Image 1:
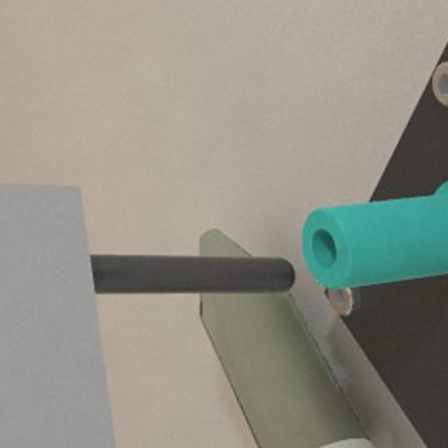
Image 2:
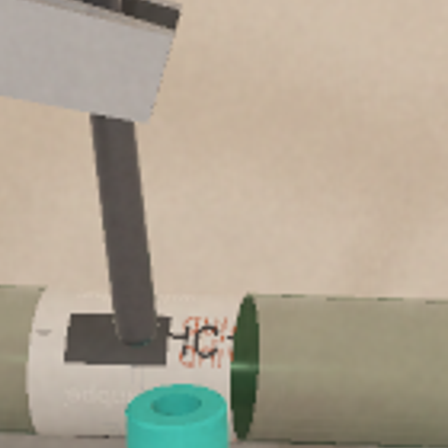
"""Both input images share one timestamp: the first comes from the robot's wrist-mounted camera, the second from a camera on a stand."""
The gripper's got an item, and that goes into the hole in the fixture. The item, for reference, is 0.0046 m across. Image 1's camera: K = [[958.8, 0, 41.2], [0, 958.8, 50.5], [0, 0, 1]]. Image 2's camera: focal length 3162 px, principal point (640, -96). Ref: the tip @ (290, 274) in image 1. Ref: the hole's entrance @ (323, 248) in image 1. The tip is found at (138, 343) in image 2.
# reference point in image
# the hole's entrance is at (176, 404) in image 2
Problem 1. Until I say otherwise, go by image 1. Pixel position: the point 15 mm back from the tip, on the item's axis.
(199, 274)

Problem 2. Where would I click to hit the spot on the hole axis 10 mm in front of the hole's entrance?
(260, 256)

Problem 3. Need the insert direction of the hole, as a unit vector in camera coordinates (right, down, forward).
[0.94, -0.04, 0.34]

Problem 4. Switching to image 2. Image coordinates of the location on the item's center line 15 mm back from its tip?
(125, 229)

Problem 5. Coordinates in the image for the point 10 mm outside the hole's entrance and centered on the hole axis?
(172, 321)

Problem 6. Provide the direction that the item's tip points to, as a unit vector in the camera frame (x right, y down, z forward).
[0.02, 0.88, 0.48]

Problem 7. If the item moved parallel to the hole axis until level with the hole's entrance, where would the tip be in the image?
(141, 406)

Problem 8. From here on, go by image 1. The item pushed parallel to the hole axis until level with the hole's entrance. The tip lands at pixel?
(339, 268)

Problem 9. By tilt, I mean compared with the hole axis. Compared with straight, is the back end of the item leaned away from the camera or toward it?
Toward the camera

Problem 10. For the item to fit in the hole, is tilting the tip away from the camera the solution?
No

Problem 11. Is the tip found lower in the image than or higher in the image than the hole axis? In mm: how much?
2.8 mm lower

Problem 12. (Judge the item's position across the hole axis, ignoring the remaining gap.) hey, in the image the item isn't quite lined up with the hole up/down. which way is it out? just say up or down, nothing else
down

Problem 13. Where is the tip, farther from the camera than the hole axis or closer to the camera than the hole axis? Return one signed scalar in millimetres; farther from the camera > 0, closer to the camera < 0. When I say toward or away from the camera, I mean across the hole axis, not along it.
-2.5

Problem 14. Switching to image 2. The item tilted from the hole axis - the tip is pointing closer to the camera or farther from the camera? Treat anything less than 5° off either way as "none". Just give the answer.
farther

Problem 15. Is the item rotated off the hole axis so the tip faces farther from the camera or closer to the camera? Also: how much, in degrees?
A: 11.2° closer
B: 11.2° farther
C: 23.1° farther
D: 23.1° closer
B
